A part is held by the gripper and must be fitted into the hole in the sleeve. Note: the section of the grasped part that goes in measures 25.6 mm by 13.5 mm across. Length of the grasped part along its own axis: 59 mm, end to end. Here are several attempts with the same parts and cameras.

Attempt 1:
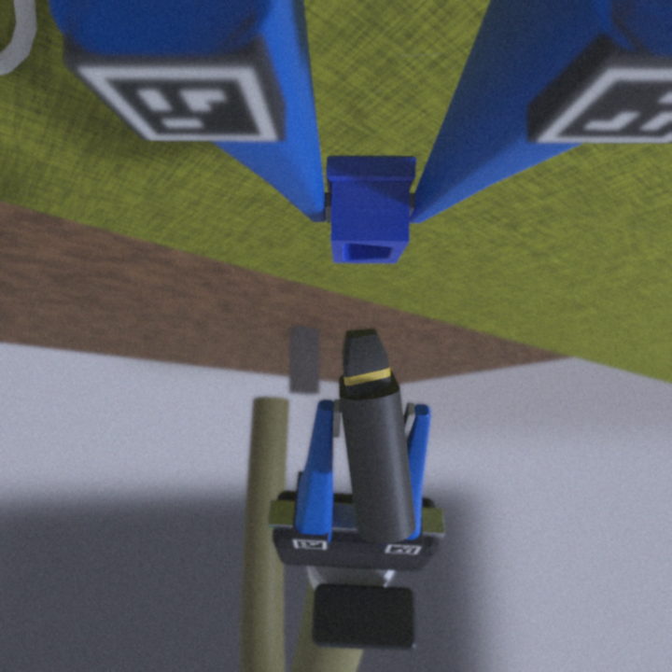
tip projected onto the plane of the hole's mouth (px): [362, 250]
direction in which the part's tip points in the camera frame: [-0.13, -0.98, -0.15]

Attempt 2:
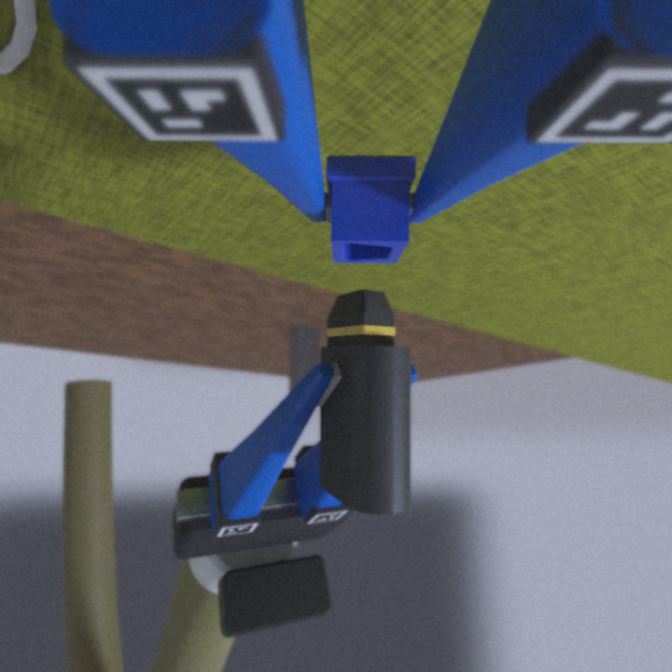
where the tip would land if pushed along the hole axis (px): [363, 247]
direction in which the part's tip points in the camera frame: [0.01, -1.00, 0.03]

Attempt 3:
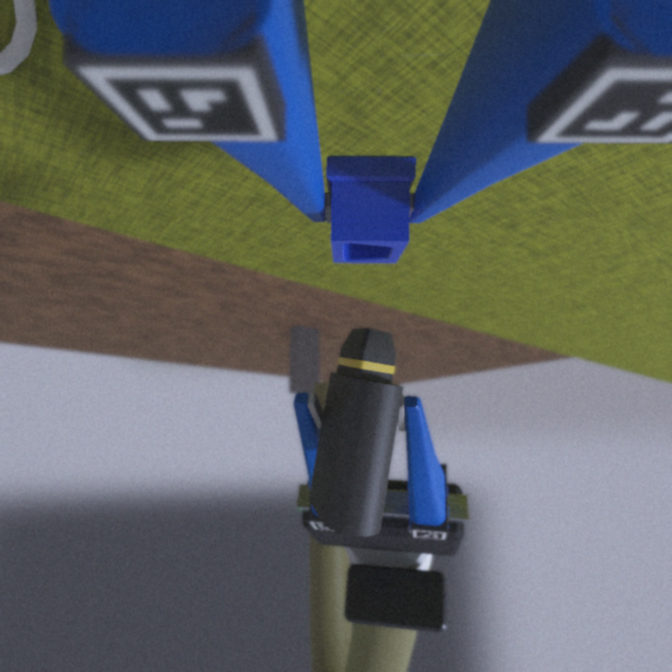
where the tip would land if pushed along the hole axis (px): [373, 256]
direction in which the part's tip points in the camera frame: [0.17, -0.98, 0.05]

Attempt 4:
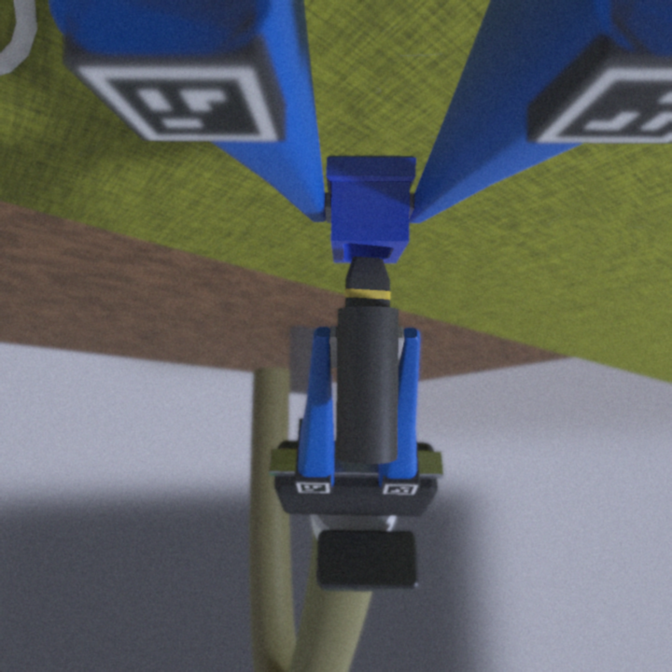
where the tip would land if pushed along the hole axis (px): [367, 253]
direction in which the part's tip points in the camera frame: [0.01, -1.00, 0.03]

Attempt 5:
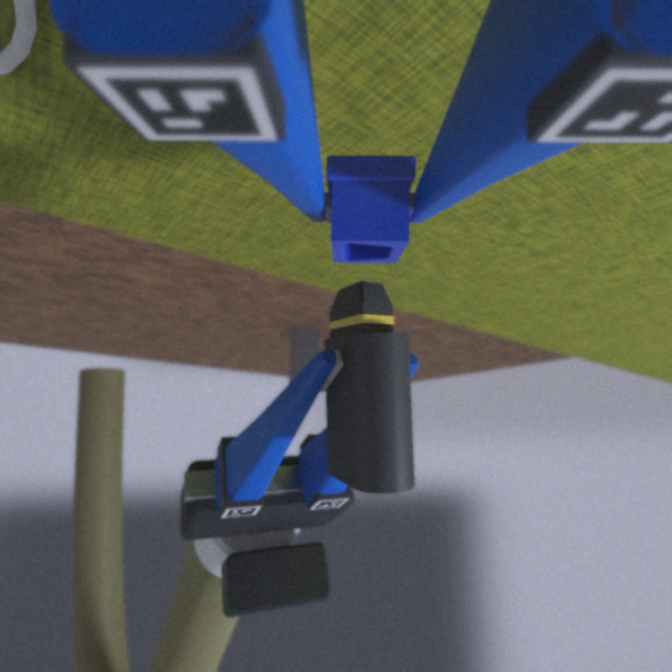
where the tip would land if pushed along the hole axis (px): [362, 252]
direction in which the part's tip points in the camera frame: [-0.03, -1.00, 0.06]

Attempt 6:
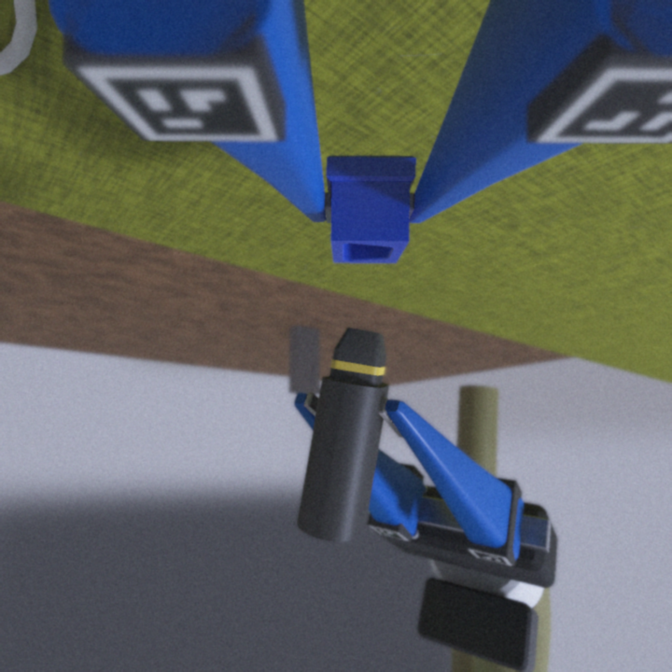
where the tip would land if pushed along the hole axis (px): [367, 253]
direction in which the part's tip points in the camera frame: [0.17, -0.98, 0.02]

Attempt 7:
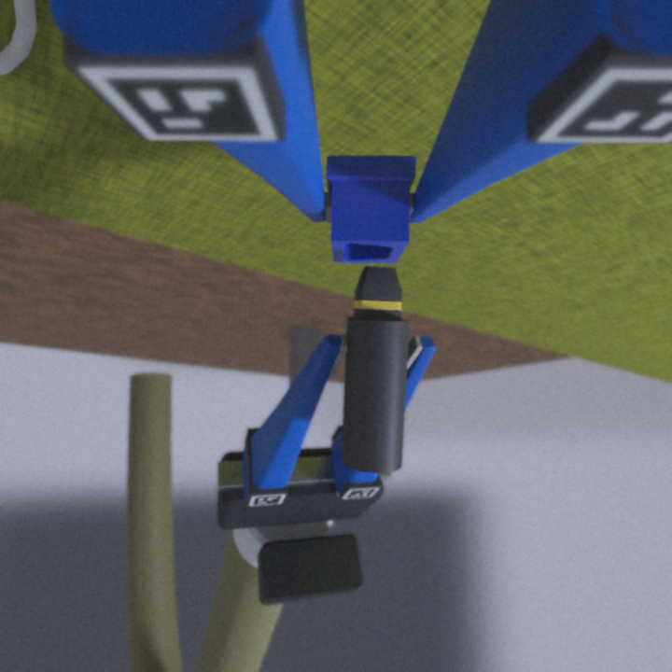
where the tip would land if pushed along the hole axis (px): [378, 252]
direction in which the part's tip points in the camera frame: [0.04, -1.00, -0.07]

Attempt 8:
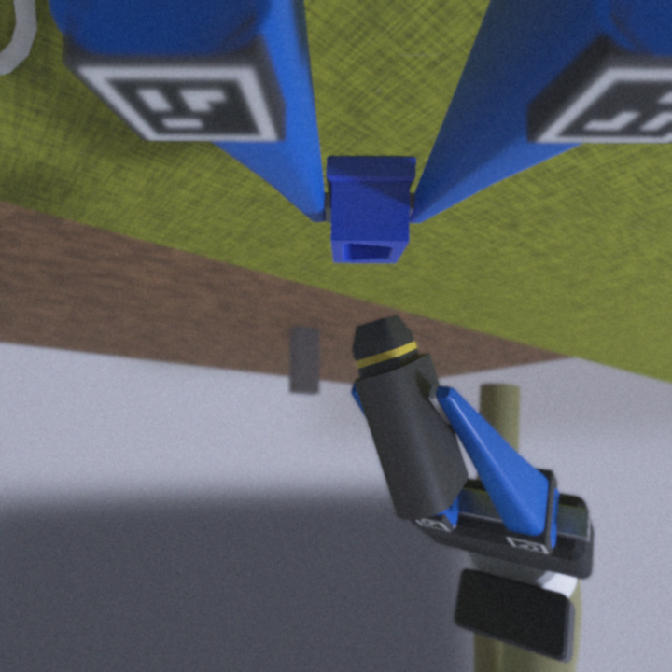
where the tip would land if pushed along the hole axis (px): [379, 256]
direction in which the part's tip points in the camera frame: [-0.30, -0.95, 0.02]
